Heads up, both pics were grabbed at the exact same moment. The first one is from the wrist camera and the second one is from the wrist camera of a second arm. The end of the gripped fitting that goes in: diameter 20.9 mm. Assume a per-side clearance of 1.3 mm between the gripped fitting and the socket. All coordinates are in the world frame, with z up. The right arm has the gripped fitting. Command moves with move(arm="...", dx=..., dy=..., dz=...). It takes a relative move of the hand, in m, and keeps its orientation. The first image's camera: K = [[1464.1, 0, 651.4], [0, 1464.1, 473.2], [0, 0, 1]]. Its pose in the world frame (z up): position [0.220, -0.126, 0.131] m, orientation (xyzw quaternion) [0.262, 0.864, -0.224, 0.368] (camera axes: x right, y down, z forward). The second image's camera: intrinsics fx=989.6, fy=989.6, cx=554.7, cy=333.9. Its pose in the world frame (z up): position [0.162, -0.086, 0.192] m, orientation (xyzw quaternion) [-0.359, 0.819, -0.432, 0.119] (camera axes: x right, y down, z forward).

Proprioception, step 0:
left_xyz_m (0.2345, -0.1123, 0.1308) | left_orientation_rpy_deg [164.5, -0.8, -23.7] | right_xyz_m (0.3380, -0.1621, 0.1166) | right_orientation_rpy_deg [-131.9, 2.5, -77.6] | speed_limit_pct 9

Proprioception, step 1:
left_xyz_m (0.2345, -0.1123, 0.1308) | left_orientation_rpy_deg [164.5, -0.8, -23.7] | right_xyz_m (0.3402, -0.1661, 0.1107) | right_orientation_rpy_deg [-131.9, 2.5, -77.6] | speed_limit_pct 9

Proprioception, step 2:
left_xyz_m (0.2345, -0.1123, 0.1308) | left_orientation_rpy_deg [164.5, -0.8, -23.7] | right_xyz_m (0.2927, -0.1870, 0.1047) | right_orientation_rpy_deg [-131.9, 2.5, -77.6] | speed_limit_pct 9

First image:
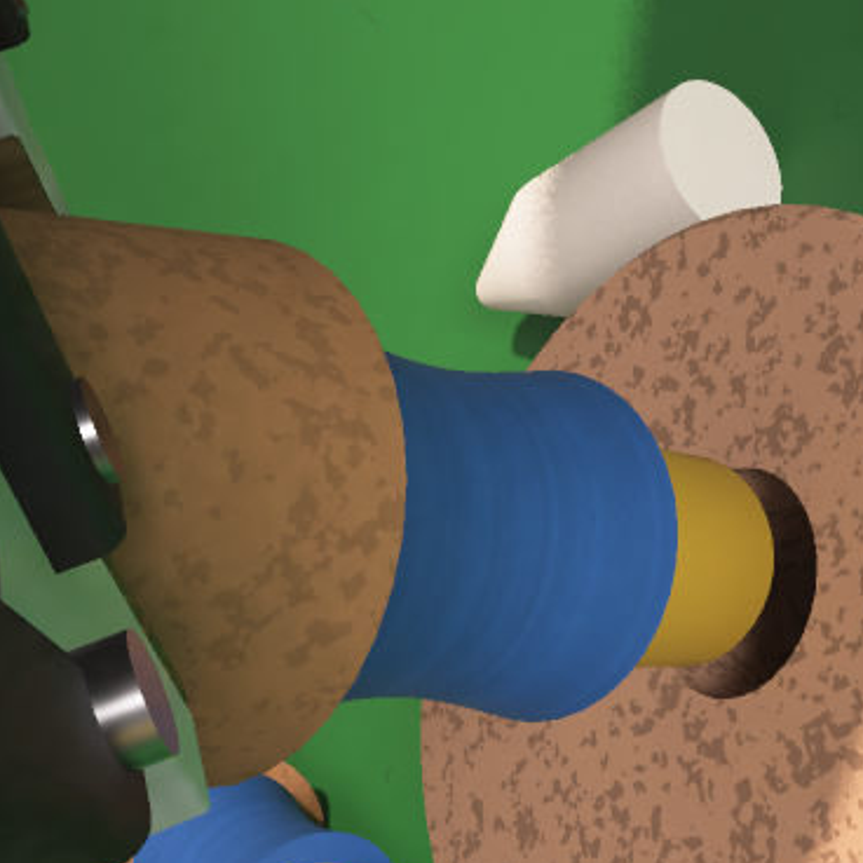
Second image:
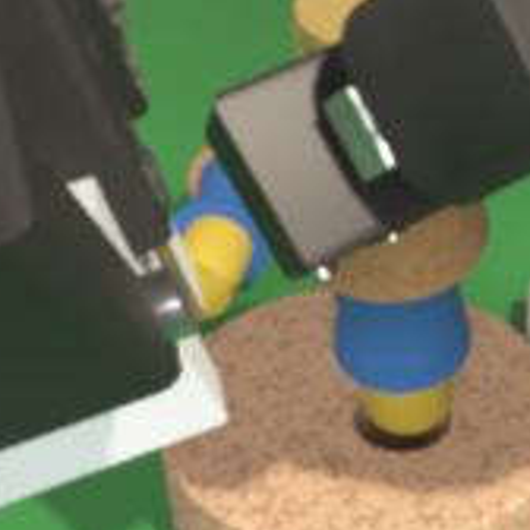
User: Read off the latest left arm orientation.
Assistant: [164.5, -0.8, -23.7]
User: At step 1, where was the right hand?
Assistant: (0.3402, -0.1661, 0.1107)
